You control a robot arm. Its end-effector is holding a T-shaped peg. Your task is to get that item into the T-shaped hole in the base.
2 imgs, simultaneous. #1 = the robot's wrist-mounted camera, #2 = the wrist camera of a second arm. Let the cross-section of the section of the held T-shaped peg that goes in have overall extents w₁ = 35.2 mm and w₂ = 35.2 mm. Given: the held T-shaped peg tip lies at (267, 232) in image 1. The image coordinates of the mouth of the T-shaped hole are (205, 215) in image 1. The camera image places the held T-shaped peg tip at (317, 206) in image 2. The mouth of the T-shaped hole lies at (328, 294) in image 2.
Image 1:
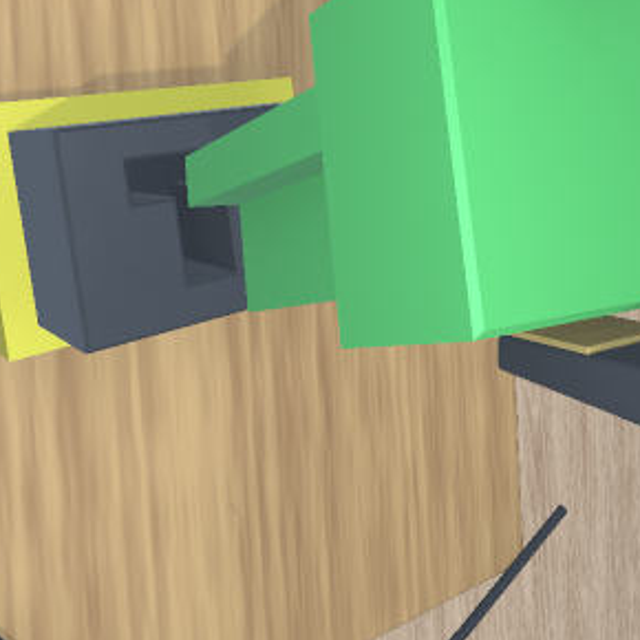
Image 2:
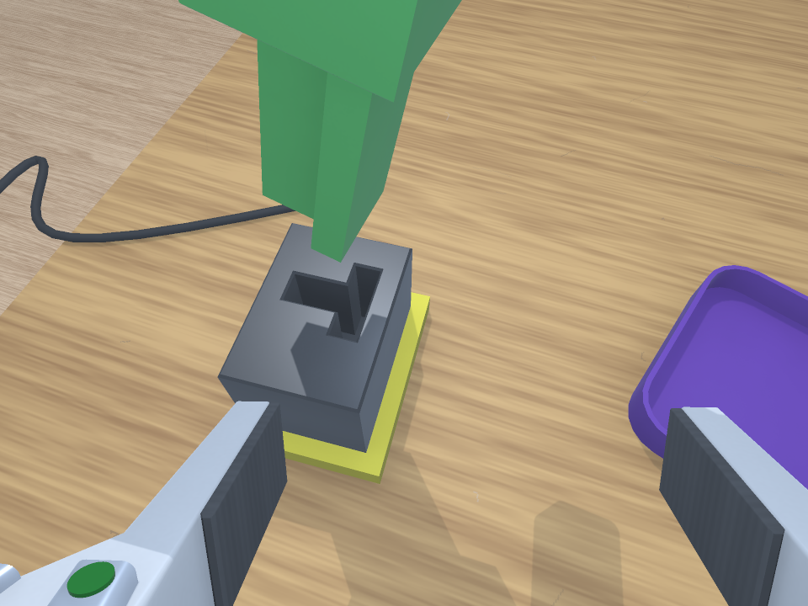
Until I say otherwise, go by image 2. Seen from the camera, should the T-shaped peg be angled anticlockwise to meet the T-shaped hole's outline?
Yes

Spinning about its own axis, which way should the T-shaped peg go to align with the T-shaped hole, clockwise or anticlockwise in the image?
It should go anticlockwise.

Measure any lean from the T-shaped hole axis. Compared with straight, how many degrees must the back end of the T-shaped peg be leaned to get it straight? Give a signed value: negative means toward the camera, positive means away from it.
+6°

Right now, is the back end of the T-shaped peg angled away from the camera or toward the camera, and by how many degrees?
Toward the camera, 6 degrees

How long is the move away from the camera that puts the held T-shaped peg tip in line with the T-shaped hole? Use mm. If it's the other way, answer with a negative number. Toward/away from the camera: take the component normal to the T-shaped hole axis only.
-4.3

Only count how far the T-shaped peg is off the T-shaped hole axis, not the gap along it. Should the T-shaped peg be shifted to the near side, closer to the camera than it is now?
Yes

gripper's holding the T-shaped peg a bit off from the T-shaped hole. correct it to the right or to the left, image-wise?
to the left

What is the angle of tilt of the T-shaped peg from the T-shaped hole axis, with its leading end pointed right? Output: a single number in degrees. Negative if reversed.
-10

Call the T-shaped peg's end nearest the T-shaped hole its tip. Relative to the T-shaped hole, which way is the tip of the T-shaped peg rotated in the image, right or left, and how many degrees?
Left, 10 degrees
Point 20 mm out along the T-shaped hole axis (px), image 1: (235, 219)
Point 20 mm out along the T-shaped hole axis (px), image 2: (322, 266)
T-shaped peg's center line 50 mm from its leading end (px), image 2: (328, 91)
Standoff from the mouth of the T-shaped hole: 49.8 mm
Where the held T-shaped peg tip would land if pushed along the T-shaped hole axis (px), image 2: (332, 285)
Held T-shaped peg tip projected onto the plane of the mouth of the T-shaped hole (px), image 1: (187, 218)
